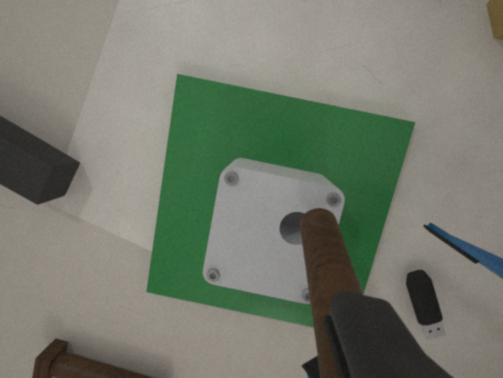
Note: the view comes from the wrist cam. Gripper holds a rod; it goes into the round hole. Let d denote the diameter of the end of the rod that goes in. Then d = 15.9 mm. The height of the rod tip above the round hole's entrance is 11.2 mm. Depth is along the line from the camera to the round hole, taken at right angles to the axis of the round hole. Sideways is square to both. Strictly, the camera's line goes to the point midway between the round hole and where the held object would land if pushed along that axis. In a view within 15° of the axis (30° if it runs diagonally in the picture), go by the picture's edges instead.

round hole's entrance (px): [296, 228]
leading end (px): [318, 224]
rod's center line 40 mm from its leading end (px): [334, 291]
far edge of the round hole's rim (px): [303, 243]
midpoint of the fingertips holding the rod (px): [339, 364]
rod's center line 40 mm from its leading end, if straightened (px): [339, 264]
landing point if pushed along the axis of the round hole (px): [314, 216]
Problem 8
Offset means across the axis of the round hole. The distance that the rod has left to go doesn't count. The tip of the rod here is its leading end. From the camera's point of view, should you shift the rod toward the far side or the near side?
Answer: The far side
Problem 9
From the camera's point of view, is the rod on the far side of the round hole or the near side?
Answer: The near side
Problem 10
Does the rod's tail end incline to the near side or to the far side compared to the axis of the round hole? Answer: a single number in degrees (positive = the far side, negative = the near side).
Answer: 12.2
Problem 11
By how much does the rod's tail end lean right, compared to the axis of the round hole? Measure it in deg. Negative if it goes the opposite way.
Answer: -6.3
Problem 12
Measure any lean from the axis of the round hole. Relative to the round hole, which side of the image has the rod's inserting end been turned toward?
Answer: Right
